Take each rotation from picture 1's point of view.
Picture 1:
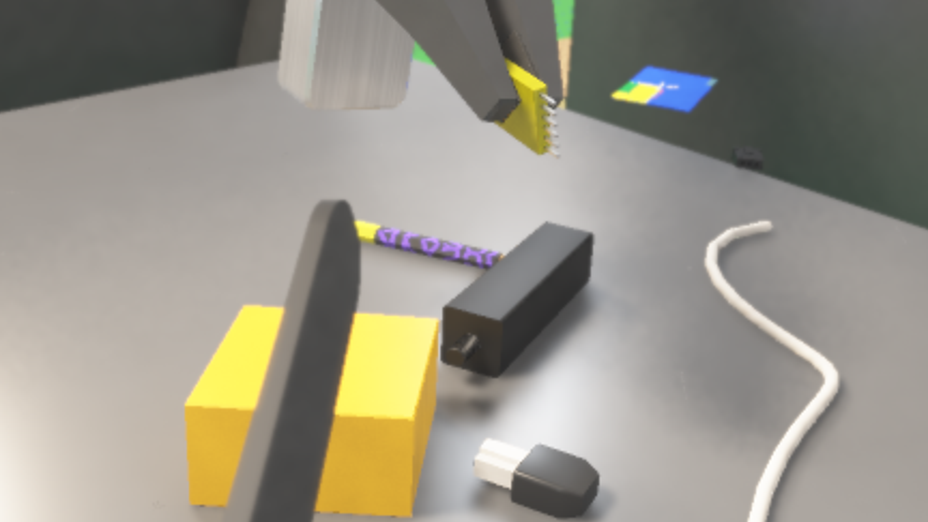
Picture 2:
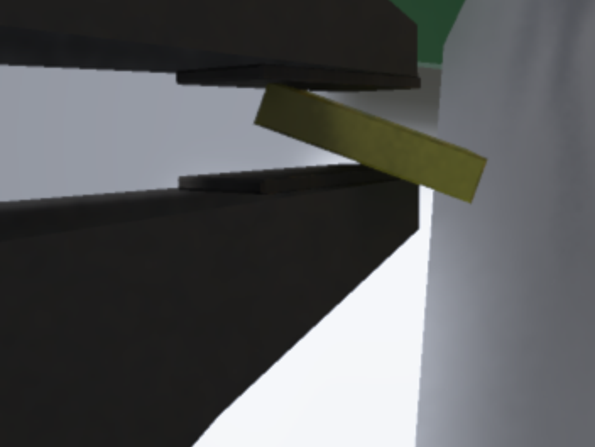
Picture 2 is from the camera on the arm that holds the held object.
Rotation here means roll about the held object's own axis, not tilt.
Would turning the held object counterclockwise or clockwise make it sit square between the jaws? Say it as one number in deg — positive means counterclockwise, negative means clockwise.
-20.9
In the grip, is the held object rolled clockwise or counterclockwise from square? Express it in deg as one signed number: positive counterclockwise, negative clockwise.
20.9
